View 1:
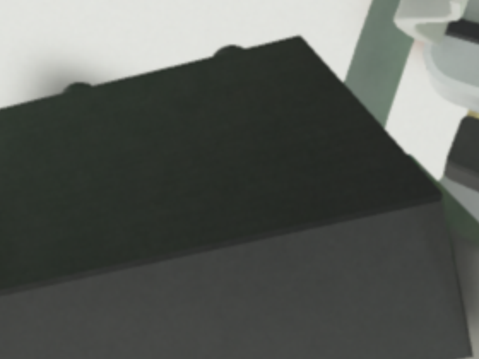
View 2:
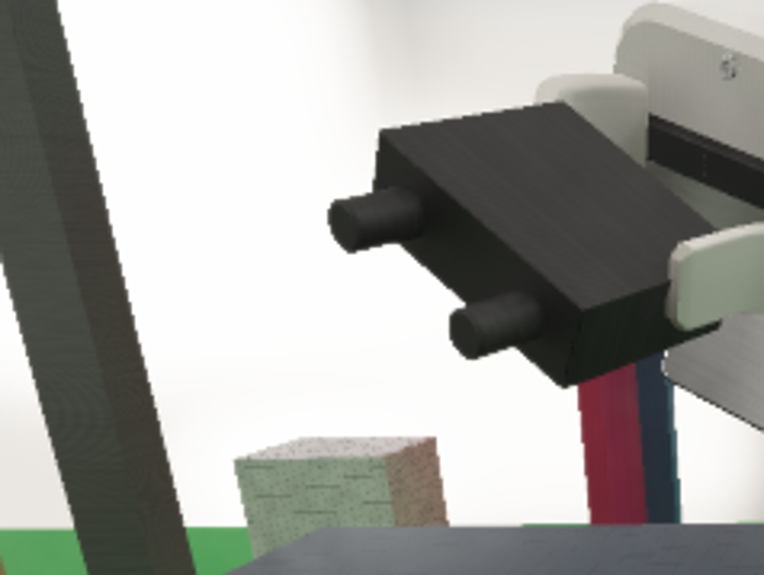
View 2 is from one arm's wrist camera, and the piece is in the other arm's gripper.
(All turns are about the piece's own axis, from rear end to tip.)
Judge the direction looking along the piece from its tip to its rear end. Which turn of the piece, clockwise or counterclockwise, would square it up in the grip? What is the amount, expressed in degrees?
Counterclockwise, 17°
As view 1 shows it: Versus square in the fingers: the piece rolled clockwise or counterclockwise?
Counterclockwise
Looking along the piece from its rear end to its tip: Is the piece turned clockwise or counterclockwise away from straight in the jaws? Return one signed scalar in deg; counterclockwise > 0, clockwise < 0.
17
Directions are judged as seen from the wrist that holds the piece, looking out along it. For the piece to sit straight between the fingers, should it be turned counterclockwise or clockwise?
Clockwise
